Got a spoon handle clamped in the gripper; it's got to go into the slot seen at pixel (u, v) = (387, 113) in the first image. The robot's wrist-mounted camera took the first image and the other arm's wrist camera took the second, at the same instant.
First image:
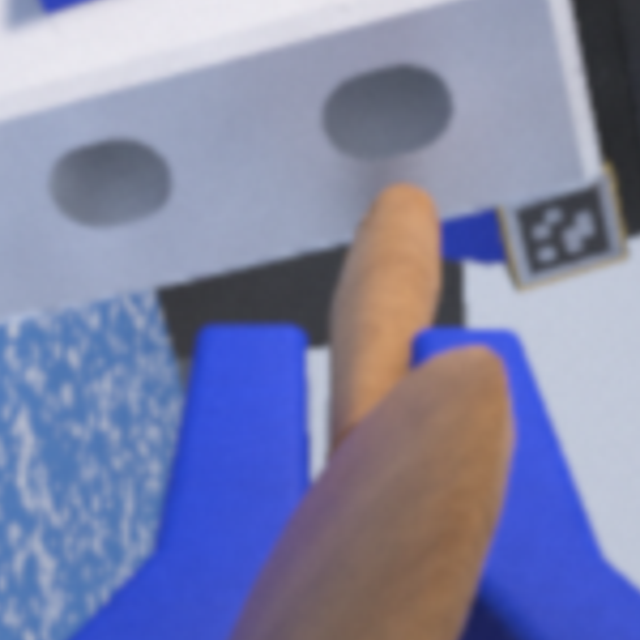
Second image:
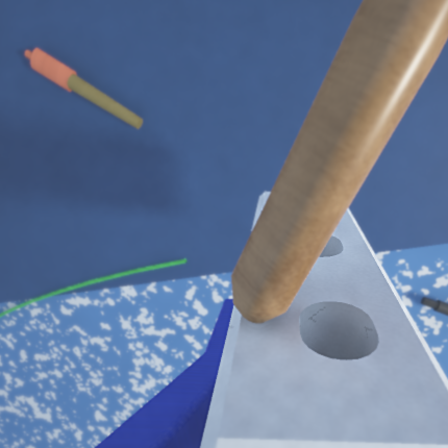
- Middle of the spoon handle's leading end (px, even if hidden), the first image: x=396, y=222
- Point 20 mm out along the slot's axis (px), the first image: x=401, y=211
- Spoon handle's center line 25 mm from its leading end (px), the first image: x=390, y=266
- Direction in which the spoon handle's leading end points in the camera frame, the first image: [0.16, -0.17, 0.97]
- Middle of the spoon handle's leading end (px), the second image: x=249, y=309
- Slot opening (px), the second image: x=337, y=327
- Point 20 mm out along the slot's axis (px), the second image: x=350, y=203
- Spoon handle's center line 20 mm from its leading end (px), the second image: x=306, y=201
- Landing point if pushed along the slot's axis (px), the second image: x=249, y=316
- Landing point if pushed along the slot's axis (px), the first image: x=396, y=215
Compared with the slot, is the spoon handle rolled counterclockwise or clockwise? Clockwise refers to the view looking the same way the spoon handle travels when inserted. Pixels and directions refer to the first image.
Counterclockwise
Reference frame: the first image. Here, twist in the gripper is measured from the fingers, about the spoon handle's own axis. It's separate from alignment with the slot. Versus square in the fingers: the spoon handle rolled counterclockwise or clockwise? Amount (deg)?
33 degrees clockwise
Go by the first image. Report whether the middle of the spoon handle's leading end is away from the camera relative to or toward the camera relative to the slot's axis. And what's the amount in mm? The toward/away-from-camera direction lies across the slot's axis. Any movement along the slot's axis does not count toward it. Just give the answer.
14.3 mm away
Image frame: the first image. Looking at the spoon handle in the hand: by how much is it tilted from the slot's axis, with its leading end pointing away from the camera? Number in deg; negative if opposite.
25
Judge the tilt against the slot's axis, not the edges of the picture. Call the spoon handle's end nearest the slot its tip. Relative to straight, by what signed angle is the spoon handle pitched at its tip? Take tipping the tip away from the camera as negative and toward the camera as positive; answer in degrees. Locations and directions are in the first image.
-25°
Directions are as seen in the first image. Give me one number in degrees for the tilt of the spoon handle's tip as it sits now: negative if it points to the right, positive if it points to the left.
-3°
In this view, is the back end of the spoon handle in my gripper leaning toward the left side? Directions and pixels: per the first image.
Yes
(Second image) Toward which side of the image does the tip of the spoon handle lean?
Left
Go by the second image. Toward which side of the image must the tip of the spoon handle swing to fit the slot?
Right
